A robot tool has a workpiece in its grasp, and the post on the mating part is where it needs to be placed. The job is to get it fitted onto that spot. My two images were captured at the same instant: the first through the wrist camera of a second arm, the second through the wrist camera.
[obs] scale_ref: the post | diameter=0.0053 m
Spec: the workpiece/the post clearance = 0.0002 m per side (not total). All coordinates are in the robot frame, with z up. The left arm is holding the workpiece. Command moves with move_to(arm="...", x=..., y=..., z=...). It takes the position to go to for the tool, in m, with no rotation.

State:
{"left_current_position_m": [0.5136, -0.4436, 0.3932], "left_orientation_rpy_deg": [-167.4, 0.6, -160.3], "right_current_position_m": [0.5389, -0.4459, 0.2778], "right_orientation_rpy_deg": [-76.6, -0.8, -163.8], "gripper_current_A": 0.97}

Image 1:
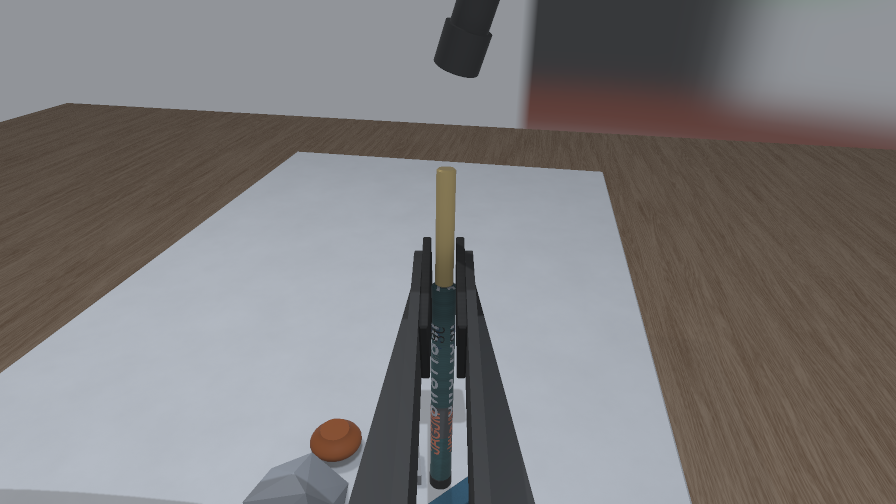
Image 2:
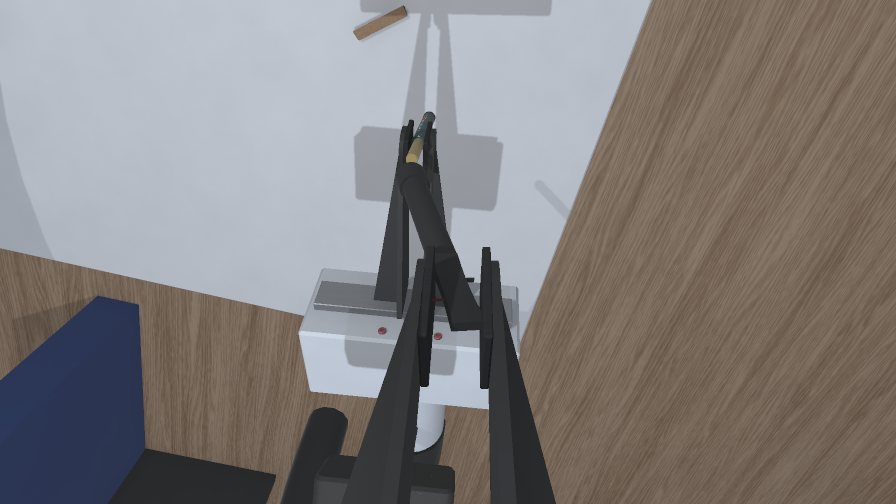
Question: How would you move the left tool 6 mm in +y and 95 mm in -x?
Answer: move_to(arm="left", x=0.4186, y=-0.4376, z=0.3932)
